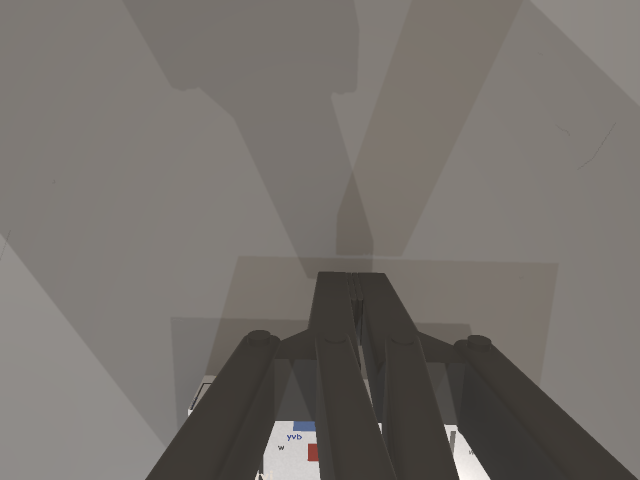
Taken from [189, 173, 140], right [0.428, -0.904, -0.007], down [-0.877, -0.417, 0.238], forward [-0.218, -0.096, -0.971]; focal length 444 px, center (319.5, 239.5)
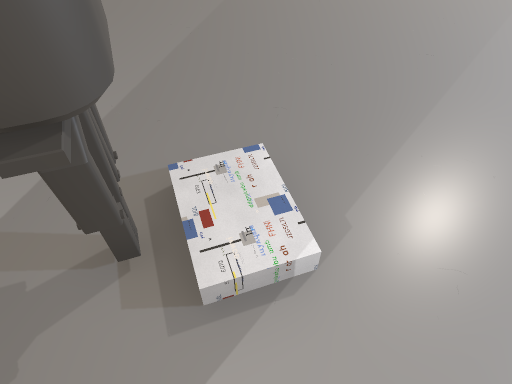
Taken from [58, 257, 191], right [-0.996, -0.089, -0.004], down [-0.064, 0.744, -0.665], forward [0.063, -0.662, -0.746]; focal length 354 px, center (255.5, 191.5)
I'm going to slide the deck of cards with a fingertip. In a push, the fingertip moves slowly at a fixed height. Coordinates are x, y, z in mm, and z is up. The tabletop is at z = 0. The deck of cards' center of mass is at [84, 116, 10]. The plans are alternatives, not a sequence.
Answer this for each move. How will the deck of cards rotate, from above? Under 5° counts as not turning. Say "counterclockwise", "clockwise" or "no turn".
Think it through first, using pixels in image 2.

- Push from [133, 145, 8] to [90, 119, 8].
Center of mass: [237, 213]
Path: [151, 247] to [228, 218]
The line of the push goes through the center of mass.
That leaves almost no lever to turn it.
Answer: no turn

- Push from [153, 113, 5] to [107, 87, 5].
Center of mass: [237, 213]
Path: [136, 207] to [211, 183]
Looking along the push, its line passes 36 mm left of the center of mass.
Pushing on the left turns it clockwise.
Answer: clockwise

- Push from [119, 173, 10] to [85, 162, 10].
Center of mass: [237, 213]
Path: [160, 290] to [225, 277]
Looking along the push, its line passes 44 mm right of the center of mass.
Pushing on the right turns it counterclockwise.
Answer: counterclockwise

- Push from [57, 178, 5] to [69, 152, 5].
Center of mass: [237, 213]
Path: [272, 311] to [255, 267]
Looking along the push, its line passes 1 mm left of the center of mass.
That leaves almost no lever to turn it.
Answer: no turn

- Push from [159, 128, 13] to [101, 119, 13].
Center of mass: [237, 213]
Path: [118, 217] to [209, 212]
Looking along the push, its line passes 1 mm right of the center of mass.
That leaves almost no lever to turn it.
Answer: no turn
